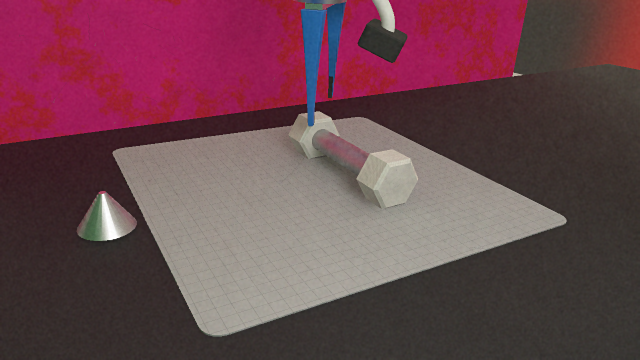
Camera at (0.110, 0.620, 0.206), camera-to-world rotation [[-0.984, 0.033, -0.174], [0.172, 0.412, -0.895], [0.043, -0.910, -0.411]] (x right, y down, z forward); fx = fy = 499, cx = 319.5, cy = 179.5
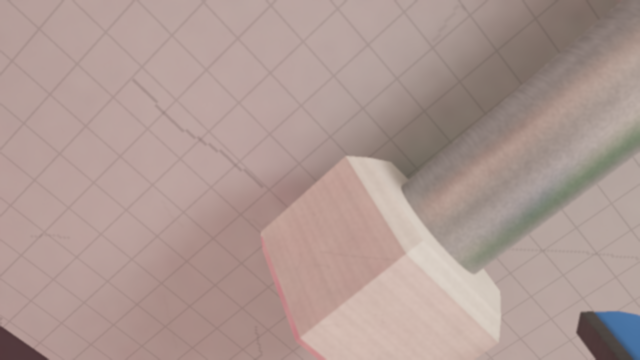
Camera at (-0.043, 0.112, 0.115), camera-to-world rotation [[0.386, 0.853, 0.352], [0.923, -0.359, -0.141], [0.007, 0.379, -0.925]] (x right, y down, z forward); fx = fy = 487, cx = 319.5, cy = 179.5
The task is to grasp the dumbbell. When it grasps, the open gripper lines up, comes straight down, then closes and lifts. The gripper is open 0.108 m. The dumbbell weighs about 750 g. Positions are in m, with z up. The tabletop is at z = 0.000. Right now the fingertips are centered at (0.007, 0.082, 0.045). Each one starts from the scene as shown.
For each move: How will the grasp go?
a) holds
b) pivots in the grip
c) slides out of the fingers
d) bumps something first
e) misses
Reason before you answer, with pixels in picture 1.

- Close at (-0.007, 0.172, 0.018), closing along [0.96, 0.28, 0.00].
Open fingertips: (301, 169) and (395, 155)
Their height above the table: 0.018 m
Way in: clear.
The fingers overlap it by 0.016 m from their tips.
Width at the pads: 0.024 m
Once gripped, the pads press on it about 5° from head-on.
Weight: about 750 g
Center of mass: (347, 154), 0.009 m horizontally from the middle of where it's gripped
The pads can hold that.
Answer: a

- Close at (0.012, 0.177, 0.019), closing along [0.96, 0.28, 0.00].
Open fingertips: (282, 171) and (379, 156)
Their height above the table: 0.019 m
Way in: clear.
The fingers overlap it by 0.015 m from their tips.
Width at the pads: 0.023 m
Once gripped, the pads press on it head-on.
Weight: about 750 g
Center of mass: (347, 154), 0.008 m horizontally from the middle of where it's gripped
The pads can hold that.
Answer: a

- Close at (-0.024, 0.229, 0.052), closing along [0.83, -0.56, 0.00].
Open fingertips: (330, 139) and (448, 162)
Their height above the table: 0.052 m
Way in: clear.
Between the pads: nothing. They close 0.007 m short of it.
Answer: e

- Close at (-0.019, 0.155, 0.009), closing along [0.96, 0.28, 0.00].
Open fingertips: (310, 170) and (400, 156)
Their height above the table: 0.009 m
Way in: clear.
The fingers overlap it by 0.025 m from their tips.
Width at the pads: 0.023 m
Once gripped, the pads press on it head-on.
Weight: about 750 g
Center of mass: (347, 154), 0.005 m horizontally from the middle of where it's gripped
The pads can hold that.
Answer: a

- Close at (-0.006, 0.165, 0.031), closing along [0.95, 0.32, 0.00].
Open fingertips: (300, 154) and (392, 140)
Their height above the table: 0.031 m
Way in: clear.
The fingers overlap it by 0.003 m from their tips.
They meet a corner or a slope.
That's too steep for friction to hold.
Answer: c

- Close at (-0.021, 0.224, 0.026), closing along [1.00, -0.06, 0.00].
Open fingertips: (319, 175) and (436, 174)
Their height above the table: 0.026 m
Way in: clear.
The fingers overlap it by 0.019 m from their tips.
They meet a corner or a slope.
That's too steep for friction to hold.
Answer: c

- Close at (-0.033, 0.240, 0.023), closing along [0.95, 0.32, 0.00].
Open fingertips: (344, 196) and (443, 176)
Their height above the table: 0.023 m
Way in: clear.
The fingers overlap it by 0.021 m from their tips.
They meet a corner or a slope.
That's too steep for friction to hold.
Answer: c

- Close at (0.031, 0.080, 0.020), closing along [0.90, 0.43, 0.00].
Open fingertips: (258, 138) and (337, 124)
Their height above the table: 0.020 m
Way in: clear.
Between the pads: nothing. They close 0.006 m to the side of it.
Answer: e
